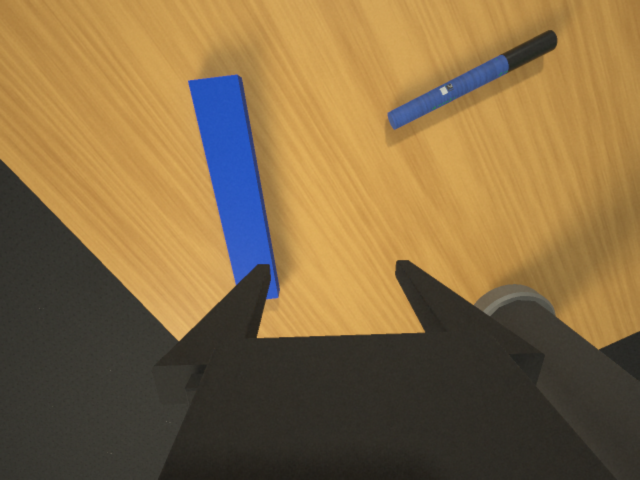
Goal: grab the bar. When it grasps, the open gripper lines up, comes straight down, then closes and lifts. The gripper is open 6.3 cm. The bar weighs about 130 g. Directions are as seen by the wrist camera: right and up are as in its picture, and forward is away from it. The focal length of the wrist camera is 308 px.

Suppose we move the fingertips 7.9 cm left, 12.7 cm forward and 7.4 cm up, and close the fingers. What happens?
It's held firmly, and lifts cleanly.

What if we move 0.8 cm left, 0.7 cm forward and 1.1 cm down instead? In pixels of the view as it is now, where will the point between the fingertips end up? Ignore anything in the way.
(317, 289)

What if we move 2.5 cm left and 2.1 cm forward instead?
(288, 266)

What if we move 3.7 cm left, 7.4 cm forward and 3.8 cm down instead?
(279, 311)

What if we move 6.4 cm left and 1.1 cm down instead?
(206, 291)

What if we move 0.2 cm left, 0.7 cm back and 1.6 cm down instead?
(329, 304)

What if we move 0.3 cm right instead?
(339, 269)

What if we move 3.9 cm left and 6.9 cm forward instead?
(275, 260)

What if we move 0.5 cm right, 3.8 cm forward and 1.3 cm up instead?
(337, 243)
